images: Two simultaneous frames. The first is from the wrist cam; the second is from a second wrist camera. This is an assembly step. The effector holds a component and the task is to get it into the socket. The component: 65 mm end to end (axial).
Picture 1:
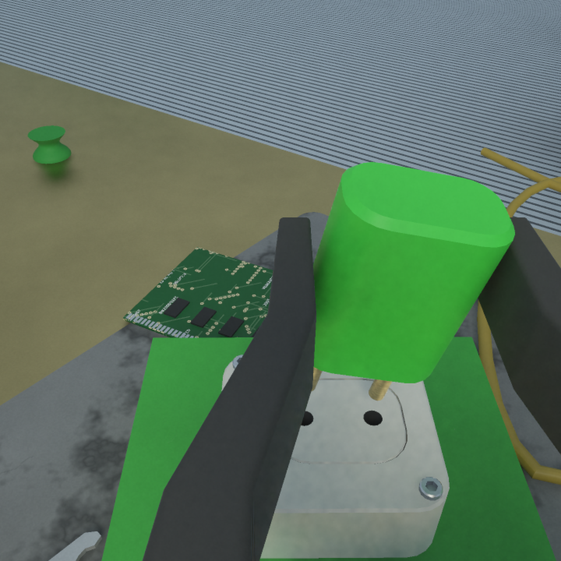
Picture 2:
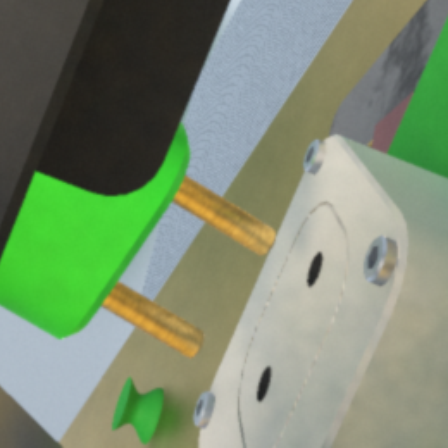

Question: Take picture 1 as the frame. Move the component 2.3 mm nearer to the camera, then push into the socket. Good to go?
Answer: No. Swing the component's rear end 12° to the left and 3° further from the camera, pivoting on its tip. Then make that move, and slide it straight in.
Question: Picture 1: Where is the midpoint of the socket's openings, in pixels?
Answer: x=338, y=418
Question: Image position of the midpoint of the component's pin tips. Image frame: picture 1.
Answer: x=341, y=390
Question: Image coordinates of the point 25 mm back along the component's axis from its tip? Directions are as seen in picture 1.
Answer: x=369, y=329
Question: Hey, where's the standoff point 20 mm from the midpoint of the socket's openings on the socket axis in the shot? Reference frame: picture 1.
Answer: x=343, y=367
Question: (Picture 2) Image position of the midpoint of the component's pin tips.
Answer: x=233, y=295
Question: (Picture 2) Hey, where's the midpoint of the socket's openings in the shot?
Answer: x=289, y=327
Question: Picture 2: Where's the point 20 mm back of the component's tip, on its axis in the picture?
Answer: x=120, y=227
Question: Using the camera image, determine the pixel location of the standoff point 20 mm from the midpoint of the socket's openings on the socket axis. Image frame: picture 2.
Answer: x=162, y=276
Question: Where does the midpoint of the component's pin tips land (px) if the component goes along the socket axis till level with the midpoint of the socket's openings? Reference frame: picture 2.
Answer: x=288, y=316
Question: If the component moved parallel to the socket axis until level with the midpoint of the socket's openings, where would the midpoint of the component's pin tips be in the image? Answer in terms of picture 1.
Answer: x=339, y=411
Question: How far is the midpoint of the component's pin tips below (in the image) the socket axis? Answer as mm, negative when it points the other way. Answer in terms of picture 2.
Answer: -1.3
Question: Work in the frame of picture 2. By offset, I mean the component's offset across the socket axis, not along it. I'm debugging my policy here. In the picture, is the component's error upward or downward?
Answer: Upward
